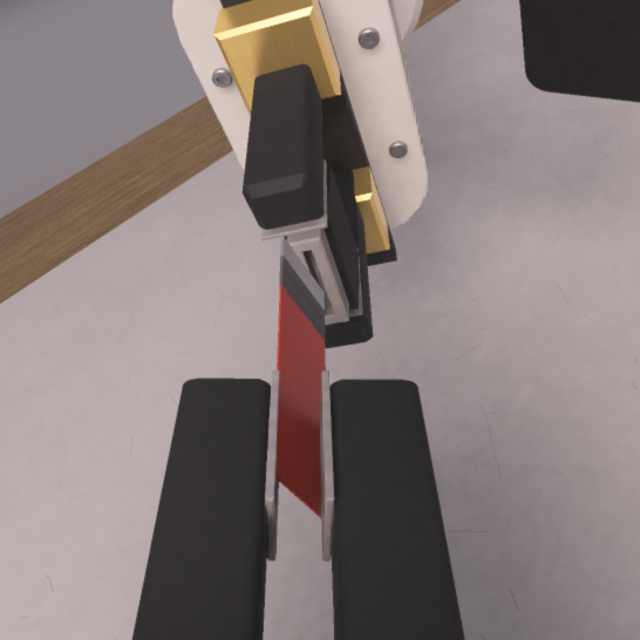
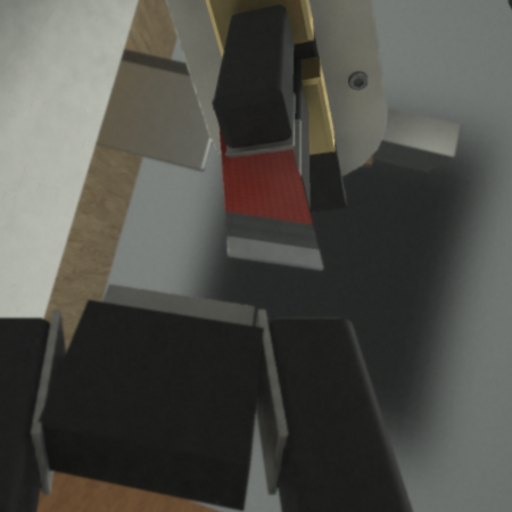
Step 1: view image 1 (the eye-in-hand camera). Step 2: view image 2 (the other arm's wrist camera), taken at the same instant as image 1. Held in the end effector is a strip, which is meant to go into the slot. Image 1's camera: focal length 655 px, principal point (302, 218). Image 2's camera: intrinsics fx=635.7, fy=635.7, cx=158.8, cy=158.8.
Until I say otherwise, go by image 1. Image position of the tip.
(303, 266)
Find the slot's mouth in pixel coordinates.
(318, 285)
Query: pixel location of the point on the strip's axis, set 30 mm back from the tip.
(302, 436)
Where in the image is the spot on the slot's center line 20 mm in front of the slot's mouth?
(312, 363)
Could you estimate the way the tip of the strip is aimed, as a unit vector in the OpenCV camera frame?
[0.00, -0.68, 0.74]
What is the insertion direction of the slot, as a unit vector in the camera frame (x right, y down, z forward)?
[0.07, -0.55, 0.83]
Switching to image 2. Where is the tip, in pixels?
(275, 262)
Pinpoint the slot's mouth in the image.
(180, 309)
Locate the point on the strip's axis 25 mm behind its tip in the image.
(260, 165)
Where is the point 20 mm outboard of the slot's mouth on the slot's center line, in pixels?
(202, 220)
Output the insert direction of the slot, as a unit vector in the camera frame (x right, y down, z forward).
[-0.21, 0.55, -0.81]
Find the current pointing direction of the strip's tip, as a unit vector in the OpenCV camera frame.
[-0.04, 0.57, -0.82]
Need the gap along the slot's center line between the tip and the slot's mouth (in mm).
10.7 mm
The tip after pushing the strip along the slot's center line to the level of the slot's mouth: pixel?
(271, 315)
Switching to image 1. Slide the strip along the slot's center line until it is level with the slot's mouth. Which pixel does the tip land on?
(307, 229)
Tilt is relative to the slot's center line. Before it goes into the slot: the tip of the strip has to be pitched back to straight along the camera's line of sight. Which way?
Away from the lens
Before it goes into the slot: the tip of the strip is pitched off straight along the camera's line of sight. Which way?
Toward the lens
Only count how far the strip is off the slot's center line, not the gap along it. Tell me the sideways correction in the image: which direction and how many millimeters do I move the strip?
Right, 2.9 mm
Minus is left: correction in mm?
2.9 mm
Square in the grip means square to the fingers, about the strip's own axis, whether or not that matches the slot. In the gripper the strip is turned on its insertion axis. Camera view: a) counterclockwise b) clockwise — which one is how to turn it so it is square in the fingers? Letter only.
b
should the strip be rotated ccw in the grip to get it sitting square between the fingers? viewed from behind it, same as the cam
no
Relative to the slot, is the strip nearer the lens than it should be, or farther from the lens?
Nearer
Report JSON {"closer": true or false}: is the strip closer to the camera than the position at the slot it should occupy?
{"closer": true}
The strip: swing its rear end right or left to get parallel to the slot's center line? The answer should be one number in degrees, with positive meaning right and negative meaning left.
-4
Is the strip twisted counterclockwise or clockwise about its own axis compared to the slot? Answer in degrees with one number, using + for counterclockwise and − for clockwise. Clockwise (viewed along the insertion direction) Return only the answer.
9
